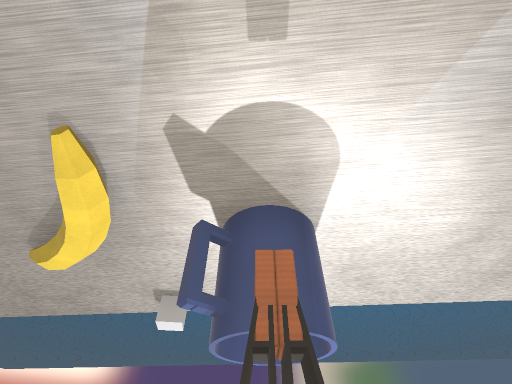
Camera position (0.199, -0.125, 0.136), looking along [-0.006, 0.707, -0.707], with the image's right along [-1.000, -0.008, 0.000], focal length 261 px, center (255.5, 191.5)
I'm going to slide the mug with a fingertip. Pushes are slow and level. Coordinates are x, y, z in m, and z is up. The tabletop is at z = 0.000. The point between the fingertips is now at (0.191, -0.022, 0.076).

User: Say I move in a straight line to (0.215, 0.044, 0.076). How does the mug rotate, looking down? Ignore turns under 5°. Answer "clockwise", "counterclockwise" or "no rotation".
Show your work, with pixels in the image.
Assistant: The push goes from (273, 260) to (228, 315).
In the image, it goes mostly down.
The center of mass is at (263, 273). Projected to the push's height, it's at (265, 326).
The push's line passes left of the center of mass.
Pushing down, left of the center of mass, turns it counterclockwise.
Answer: counterclockwise

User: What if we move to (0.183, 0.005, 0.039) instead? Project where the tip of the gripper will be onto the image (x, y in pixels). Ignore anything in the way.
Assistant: (280, 229)

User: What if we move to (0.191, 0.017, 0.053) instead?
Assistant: (268, 260)

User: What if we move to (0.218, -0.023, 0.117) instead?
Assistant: (196, 369)

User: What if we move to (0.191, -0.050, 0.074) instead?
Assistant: (277, 216)

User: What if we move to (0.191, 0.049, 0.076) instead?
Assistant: (267, 319)

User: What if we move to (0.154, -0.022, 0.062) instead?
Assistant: (349, 235)

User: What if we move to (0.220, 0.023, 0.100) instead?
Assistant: (212, 350)

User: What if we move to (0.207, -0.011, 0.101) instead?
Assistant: (234, 328)
